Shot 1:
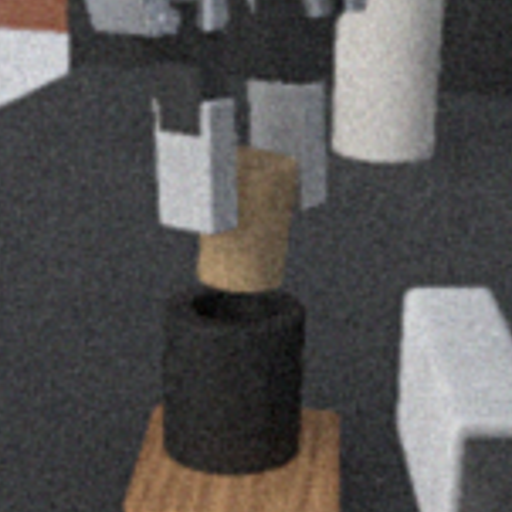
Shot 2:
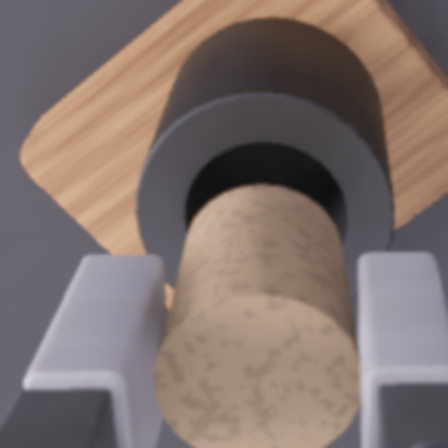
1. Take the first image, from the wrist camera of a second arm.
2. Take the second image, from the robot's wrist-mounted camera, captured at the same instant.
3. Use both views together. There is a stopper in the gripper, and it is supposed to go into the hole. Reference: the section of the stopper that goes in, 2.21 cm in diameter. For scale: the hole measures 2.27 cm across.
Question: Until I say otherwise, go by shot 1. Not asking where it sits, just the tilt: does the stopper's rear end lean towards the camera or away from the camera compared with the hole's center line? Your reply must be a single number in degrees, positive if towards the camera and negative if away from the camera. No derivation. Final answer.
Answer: 1
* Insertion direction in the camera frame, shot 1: [-0.05, 0.92, 0.39]

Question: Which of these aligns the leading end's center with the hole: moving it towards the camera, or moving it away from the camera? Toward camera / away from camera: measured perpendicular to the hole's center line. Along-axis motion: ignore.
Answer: Away

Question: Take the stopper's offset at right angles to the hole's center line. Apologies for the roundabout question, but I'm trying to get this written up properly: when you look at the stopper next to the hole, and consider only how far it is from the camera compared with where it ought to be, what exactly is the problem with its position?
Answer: It's too close to the camera
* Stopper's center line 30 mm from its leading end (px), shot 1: (249, 160)
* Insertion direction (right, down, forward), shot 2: [-0.09, -0.50, 0.86]
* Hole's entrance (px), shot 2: (266, 218)
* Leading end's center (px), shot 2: (264, 255)
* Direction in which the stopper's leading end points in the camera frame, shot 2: [-0.12, -0.54, 0.83]
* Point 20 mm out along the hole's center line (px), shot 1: (235, 230)
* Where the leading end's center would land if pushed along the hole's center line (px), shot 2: (267, 230)
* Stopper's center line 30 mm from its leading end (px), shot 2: (259, 383)
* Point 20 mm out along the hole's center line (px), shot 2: (259, 284)
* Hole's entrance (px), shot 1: (234, 306)

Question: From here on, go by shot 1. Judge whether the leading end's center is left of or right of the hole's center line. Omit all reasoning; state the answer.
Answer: Right

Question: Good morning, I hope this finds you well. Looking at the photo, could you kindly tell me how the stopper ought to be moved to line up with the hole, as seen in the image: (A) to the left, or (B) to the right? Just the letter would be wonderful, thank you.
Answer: A
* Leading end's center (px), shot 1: (240, 277)
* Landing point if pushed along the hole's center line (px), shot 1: (240, 308)

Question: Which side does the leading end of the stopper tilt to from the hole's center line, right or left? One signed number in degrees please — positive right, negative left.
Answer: -3

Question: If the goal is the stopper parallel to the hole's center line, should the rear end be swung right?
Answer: No

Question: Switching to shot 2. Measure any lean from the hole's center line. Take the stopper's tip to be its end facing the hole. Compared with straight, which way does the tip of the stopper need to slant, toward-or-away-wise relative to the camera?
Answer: Away from the camera

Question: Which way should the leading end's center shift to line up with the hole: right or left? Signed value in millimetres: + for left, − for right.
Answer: 0.3

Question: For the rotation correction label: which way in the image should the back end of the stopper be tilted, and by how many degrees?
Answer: Left, 2°

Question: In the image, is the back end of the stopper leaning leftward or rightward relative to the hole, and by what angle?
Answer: Rightward, 2°
